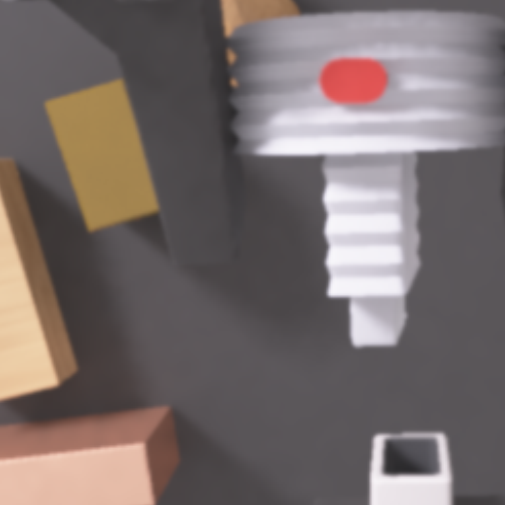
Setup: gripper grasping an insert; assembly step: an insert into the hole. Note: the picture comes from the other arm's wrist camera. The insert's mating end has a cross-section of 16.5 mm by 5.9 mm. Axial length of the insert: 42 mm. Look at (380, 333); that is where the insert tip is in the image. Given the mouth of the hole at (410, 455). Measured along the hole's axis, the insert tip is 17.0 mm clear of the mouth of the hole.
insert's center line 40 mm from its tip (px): (369, 42)
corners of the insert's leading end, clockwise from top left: (366, 323), (404, 323), (395, 344), (353, 345)
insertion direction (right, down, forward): [0.02, 0.98, 0.21]
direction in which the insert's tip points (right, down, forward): [0.03, 0.98, 0.21]
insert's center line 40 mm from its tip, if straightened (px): (373, 42)
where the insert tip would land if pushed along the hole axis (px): (383, 448)
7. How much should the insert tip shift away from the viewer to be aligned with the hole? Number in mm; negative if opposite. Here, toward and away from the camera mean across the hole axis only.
-3.5
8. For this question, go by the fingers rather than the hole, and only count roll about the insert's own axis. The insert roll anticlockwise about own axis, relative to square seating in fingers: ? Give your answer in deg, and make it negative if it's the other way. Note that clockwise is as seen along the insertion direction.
-6.0
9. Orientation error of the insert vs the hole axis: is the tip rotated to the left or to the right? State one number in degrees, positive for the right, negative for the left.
+0.7
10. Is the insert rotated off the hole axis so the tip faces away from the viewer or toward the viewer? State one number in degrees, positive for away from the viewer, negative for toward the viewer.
+0.2
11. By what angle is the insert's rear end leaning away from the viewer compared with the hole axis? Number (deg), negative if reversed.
-0.2
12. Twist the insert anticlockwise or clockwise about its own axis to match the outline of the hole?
anticlockwise
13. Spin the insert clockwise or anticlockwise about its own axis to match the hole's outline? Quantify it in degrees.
anticlockwise, 4.4 degrees
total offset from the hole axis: 5.3 mm
